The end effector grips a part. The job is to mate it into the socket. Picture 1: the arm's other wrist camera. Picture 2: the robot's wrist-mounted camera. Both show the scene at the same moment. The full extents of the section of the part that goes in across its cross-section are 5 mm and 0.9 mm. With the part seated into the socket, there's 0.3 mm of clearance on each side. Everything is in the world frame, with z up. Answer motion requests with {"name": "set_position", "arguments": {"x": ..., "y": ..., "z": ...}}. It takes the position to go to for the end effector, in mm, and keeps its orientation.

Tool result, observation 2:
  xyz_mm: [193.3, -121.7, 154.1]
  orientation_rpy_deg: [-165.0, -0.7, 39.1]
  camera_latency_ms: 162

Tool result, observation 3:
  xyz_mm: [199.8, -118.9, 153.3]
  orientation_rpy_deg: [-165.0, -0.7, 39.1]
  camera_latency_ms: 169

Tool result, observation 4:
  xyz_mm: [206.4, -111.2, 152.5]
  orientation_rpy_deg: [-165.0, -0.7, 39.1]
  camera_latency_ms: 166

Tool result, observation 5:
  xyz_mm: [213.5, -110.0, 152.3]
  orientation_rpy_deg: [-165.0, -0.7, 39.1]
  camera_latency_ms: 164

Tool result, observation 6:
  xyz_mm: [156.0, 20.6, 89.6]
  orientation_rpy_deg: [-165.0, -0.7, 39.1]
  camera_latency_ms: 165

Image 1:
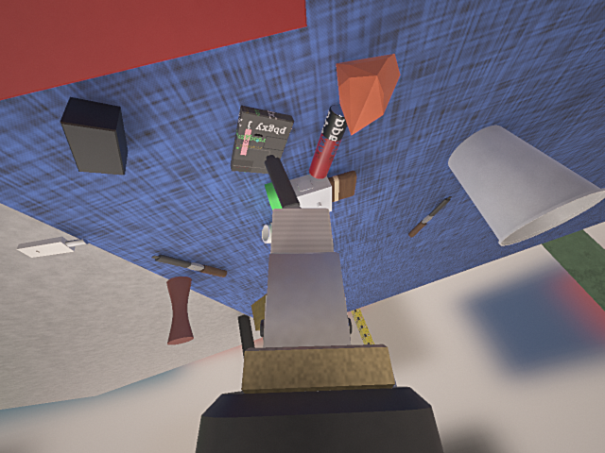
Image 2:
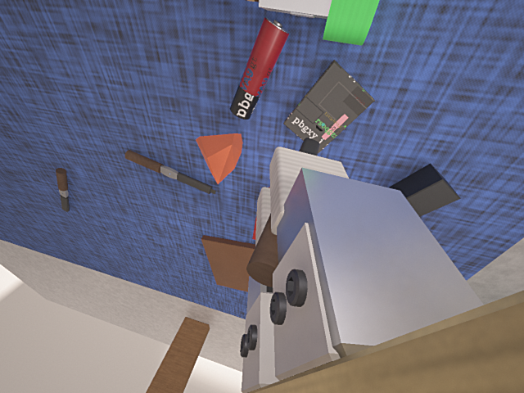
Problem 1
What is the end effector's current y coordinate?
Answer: 20.6 mm
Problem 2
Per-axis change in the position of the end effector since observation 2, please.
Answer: [-37.3, 142.3, -64.5]
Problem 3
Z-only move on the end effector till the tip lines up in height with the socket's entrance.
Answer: {"name": "set_position", "arguments": {"x": 156.0, "y": 20.6, "z": 69.9}}
